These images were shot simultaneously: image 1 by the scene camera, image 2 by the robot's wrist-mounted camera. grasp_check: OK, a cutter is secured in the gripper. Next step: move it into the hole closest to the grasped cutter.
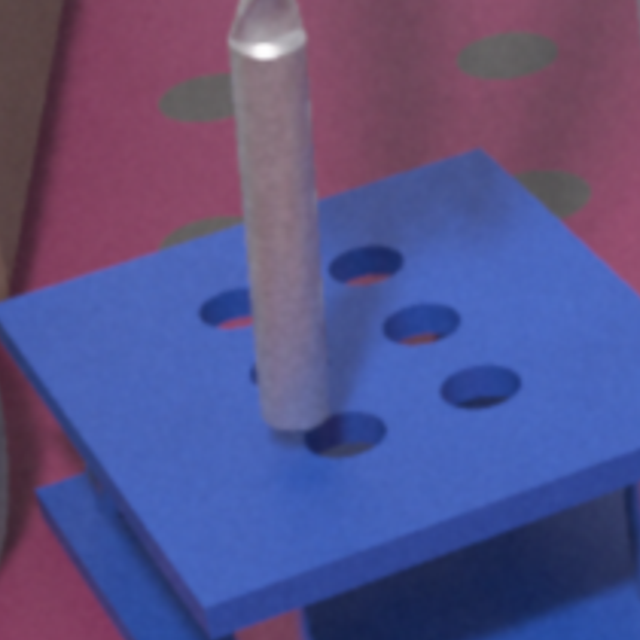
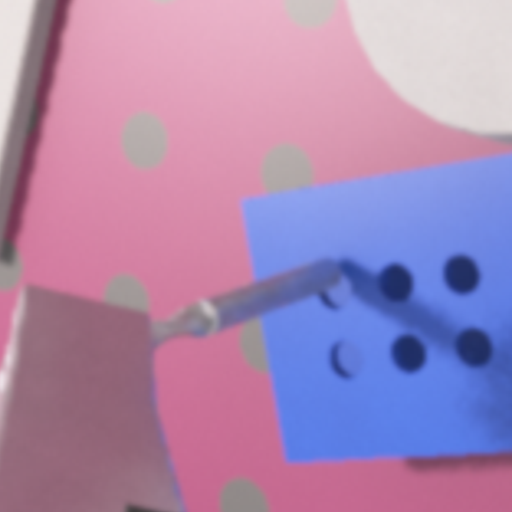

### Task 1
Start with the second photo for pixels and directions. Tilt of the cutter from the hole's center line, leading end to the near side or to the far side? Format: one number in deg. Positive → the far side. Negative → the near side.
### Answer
-6
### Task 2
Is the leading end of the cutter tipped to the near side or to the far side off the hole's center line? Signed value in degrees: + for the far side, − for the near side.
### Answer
-6
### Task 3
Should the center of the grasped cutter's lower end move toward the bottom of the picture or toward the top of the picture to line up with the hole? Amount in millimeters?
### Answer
down, 3 mm
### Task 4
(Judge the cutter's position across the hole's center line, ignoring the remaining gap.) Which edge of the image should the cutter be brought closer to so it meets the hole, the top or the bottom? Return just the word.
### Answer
bottom
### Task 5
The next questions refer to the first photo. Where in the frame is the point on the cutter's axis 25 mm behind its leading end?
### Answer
(271, 93)
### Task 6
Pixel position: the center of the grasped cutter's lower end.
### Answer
(296, 415)
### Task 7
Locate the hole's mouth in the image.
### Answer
(345, 434)
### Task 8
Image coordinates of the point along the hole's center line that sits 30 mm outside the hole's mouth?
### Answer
(272, 36)
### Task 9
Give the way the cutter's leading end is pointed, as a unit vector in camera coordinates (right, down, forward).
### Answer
[-0.03, 0.80, 0.60]
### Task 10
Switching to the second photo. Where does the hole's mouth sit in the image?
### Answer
(334, 290)
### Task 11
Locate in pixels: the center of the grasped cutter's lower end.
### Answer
(329, 272)
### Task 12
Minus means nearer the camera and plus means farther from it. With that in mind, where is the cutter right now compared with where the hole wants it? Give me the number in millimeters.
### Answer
-1 mm
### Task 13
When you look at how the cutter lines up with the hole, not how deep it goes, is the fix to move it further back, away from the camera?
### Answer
Yes
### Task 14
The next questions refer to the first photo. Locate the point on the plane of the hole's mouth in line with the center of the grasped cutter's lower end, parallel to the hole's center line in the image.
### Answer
(301, 441)
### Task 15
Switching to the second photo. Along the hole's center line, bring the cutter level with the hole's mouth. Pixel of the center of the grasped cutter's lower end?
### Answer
(337, 270)
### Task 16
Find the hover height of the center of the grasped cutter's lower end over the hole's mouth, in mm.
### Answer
2 mm
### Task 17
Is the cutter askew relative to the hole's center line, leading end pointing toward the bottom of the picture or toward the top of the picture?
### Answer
up
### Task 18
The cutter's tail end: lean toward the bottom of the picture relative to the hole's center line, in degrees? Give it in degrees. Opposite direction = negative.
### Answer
3
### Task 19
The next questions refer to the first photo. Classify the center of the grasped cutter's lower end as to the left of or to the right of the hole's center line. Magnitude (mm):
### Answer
left, 3 mm
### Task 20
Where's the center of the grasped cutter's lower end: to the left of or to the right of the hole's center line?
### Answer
left
